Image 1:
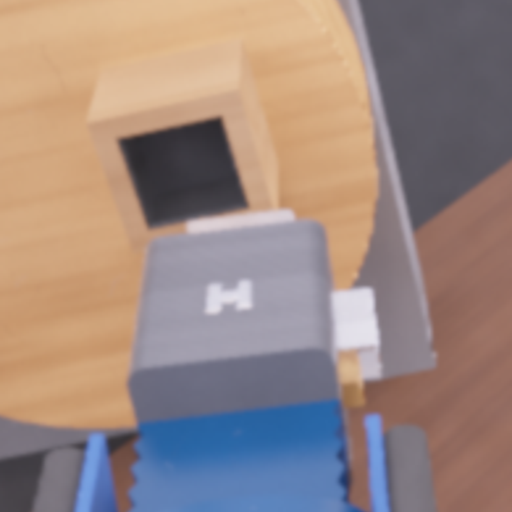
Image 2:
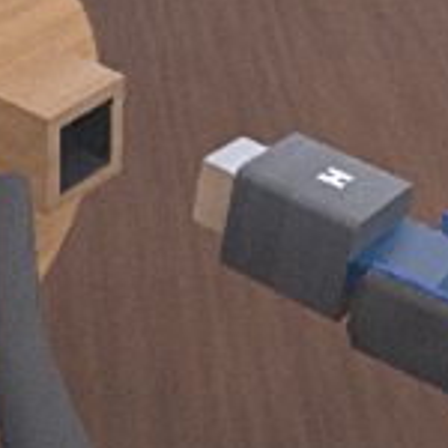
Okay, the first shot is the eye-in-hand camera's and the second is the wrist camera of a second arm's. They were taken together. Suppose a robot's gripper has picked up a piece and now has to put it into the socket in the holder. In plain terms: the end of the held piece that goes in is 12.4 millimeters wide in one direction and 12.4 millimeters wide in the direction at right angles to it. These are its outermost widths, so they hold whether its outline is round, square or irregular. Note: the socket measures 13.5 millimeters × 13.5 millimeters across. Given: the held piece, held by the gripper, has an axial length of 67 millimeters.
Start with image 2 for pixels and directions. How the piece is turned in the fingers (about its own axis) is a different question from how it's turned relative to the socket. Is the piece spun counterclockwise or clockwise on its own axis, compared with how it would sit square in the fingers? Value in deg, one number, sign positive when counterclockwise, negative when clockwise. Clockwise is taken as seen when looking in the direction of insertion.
3

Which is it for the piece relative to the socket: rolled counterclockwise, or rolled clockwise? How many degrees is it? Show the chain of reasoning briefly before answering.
Across its leading end, its midline runs from (211, 205) to (221, 148)
Matched to the socket, that would run from (213, 203) to (219, 149)
So it's rolled about 6° clockwise
Answer: clockwise, 6°

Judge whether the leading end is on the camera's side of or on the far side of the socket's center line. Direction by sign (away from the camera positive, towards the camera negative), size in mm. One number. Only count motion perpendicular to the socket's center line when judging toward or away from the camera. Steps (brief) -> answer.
Image 2: leading end at (216, 177), socket at (86, 146)
Image 1: leading end at (247, 256), socket at (184, 174)
Let g be the gap along the axis, d the offset away from image 2's camera, and s the offset downward in image 2
s ≈ -4.7 mm
In image 2 it looks 23.5 mm out along the axis: 0.84 g + 0.54 d + 0.01 s = 23.5
In image 1 it looks 9.0 mm across the axis (right is positive): 0.96 d - 0.27 s = 9.0
Solving: g = 22.9 mm, d = 8.1 mm
Answer: 8.1

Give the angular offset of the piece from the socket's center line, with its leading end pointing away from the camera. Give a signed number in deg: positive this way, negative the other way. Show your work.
Leading end at (216, 177)
30 mm back along its center line: (359, 245)
If it were straight, that would be at (360, 240)
The difference has a component of 1.5 px away from the camera
At about 2.1 px/mm, that's 1.5 / 2.1 = 0.7 mm
Its rear end leans asin(0.7 / 30) = 1° that way, so its leading end points towards the camera
Answer: -1
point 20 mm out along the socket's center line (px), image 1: (173, 250)
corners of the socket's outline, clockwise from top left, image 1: (121, 141), (219, 119), (245, 205), (150, 226)
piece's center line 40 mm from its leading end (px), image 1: (242, 481)
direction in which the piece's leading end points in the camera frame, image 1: [-0.06, -0.55, 0.83]
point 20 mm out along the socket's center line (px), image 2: (173, 186)
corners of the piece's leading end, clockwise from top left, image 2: (202, 159), (240, 138), (230, 194), (192, 216)
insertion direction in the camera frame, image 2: [-0.75, -0.30, 0.59]
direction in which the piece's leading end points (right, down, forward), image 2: [-0.75, -0.33, 0.57]
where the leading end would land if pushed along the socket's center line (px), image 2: (117, 132)
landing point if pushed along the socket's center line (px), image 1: (252, 168)
